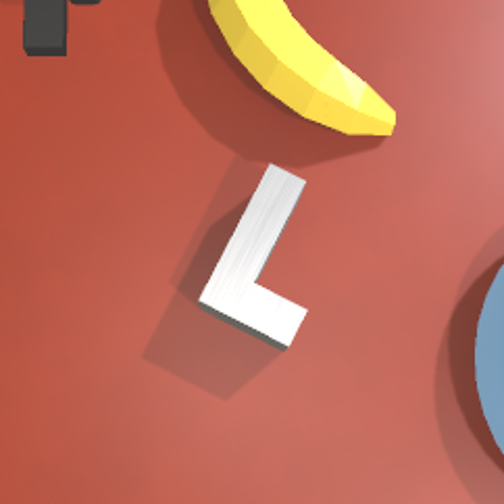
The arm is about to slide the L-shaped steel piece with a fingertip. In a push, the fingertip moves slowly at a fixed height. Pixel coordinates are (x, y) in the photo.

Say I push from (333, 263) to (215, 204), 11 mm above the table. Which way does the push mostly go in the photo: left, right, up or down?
left

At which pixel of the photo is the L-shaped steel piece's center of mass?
(256, 267)

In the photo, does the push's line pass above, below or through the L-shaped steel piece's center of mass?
Above it

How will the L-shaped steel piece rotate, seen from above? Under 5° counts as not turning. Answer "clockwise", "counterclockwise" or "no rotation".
counterclockwise
